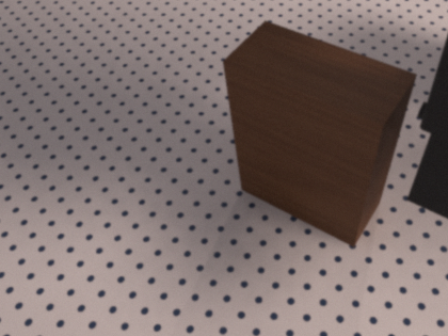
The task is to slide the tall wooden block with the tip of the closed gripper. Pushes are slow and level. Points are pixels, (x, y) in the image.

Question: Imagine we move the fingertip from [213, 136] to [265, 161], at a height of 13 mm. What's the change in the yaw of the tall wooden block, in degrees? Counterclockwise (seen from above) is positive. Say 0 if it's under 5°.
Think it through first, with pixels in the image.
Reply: In the image, it goes mostly right.
The center of mass is at [313, 142]. Projected to the push's height, it's at [310, 180].
The push's line passes through the center of mass.
Pushing right, through the center of mass, slides it with almost no turn.
Answer: 0
